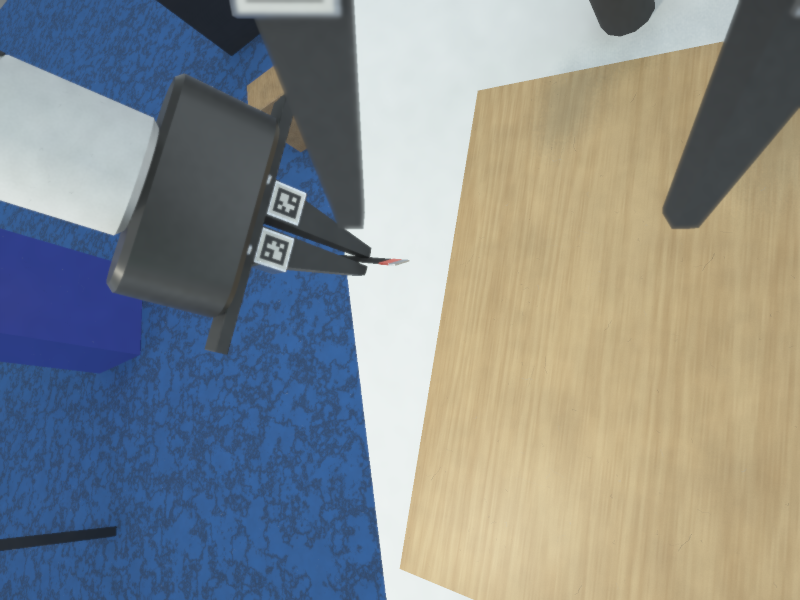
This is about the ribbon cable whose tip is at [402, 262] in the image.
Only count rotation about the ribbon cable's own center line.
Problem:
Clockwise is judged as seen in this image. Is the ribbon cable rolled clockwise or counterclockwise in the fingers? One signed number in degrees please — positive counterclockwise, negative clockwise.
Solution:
27.3

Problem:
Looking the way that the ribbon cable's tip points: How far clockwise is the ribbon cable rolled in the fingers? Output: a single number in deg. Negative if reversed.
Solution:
27.3

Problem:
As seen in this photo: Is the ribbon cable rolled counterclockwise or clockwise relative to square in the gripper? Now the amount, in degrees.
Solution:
counterclockwise, 27.3 degrees

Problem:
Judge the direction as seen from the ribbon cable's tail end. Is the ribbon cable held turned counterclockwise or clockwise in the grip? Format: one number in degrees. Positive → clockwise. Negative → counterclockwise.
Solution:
27.3
